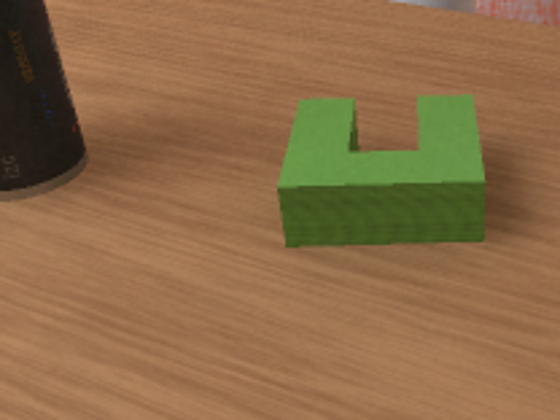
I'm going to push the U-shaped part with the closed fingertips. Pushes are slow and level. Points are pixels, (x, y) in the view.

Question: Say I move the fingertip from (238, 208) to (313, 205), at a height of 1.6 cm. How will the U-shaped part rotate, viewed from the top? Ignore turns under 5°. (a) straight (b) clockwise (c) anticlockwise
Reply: c
